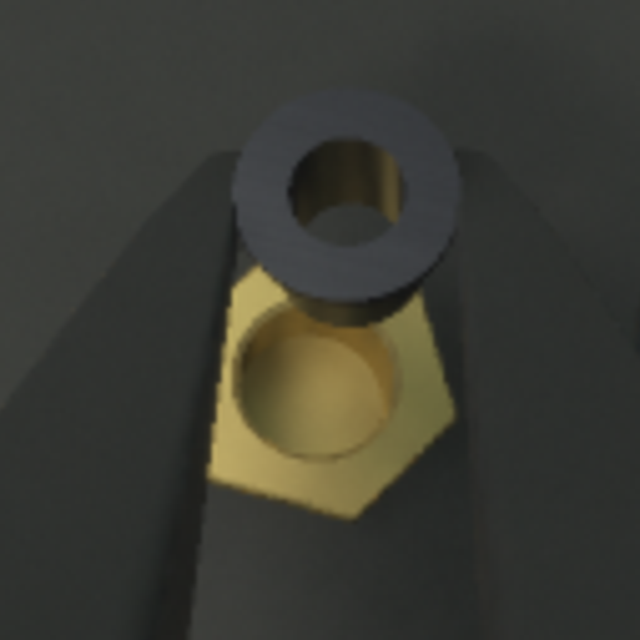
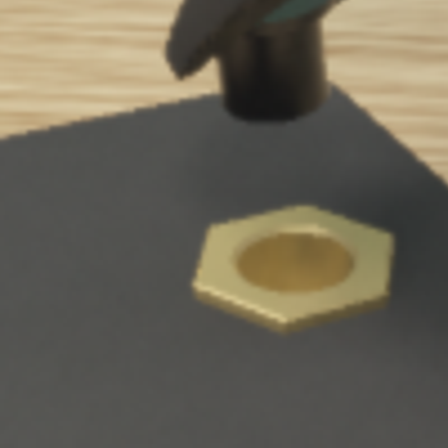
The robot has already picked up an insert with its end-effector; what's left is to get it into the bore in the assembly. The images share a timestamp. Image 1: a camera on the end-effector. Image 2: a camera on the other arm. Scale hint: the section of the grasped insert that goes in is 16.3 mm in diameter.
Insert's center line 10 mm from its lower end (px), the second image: [268, 37]

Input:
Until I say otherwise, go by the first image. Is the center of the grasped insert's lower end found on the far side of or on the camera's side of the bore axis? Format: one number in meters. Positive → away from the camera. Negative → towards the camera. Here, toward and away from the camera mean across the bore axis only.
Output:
+0.007

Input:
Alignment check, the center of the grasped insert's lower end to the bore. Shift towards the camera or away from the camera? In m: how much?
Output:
0.007 m towards
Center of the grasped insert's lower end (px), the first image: [350, 254]
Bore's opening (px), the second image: [295, 258]
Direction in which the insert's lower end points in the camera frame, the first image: [0.00, 0.37, 0.93]
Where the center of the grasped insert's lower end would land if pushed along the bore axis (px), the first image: [331, 324]
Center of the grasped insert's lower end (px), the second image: [275, 96]

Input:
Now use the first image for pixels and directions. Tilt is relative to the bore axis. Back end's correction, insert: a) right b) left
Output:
a

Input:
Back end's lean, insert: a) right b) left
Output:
b
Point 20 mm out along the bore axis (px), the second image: [294, 144]
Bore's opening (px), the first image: [317, 376]
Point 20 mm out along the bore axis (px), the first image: [330, 326]
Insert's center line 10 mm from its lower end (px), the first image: [348, 220]
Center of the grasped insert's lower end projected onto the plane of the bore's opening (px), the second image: [277, 238]

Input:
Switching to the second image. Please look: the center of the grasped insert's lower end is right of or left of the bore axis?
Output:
Left

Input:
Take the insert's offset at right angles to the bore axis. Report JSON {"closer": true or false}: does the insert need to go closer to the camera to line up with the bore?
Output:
{"closer": true}

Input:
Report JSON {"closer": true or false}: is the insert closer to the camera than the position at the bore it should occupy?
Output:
{"closer": false}
